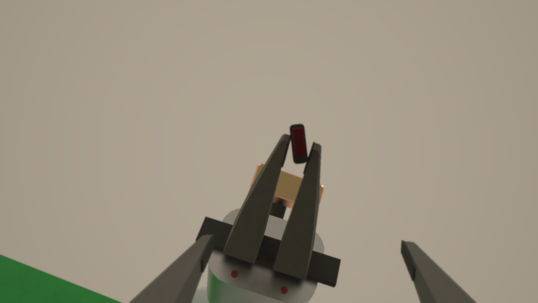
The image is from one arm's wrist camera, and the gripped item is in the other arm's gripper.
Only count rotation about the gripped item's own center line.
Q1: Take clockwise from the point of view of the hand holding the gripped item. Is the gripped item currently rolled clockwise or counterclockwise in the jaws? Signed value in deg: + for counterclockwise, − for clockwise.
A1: -23
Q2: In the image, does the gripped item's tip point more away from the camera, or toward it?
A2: toward
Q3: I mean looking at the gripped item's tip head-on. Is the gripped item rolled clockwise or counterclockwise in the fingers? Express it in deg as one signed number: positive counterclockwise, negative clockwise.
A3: 23
